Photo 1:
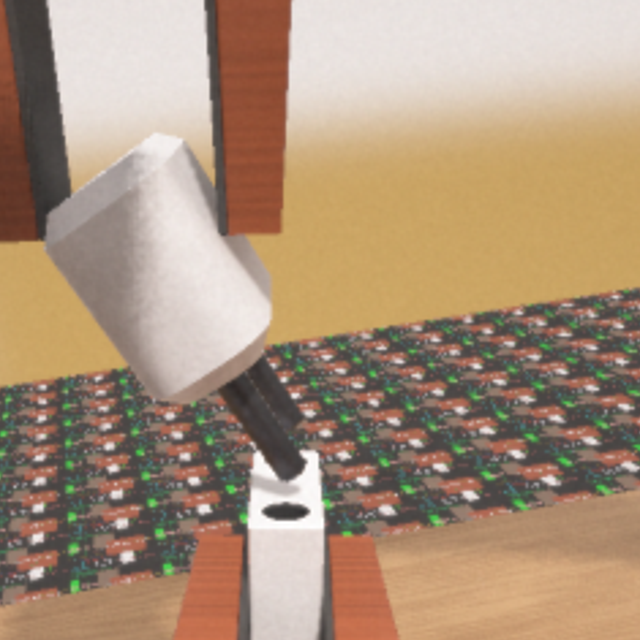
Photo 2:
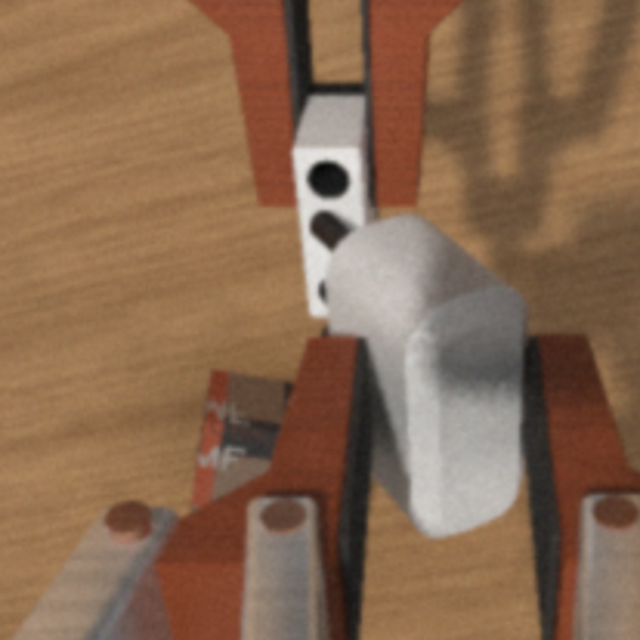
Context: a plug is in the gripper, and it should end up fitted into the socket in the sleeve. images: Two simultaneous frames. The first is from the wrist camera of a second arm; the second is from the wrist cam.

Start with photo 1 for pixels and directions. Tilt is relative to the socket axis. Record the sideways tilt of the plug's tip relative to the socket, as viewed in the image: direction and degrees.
Right, 33°
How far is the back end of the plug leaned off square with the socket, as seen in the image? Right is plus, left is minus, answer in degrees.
-33°
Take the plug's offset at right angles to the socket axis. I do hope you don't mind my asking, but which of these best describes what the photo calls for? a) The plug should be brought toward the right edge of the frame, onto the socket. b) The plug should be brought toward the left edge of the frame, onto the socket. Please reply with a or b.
b
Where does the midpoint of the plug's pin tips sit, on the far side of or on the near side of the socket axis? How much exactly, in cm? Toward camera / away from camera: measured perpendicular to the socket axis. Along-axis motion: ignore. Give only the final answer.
Far side, 0.5 cm
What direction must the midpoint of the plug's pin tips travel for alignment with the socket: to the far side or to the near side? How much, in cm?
Near side, 0.5 cm
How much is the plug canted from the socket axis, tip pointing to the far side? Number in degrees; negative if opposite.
2
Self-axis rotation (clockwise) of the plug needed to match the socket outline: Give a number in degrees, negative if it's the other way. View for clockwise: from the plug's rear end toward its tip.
0
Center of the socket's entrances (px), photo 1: (285, 484)
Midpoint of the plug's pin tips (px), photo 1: (293, 448)
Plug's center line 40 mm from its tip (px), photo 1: (119, 189)
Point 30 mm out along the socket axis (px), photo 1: (285, 255)
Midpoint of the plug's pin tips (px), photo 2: (326, 279)
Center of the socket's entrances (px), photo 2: (333, 238)
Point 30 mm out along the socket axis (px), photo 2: (310, 360)
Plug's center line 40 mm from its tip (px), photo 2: (469, 420)
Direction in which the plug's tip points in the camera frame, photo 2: [-0.51, -0.54, 0.67]
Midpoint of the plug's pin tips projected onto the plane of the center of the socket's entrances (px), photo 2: (328, 267)
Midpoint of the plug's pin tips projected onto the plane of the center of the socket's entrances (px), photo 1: (293, 471)
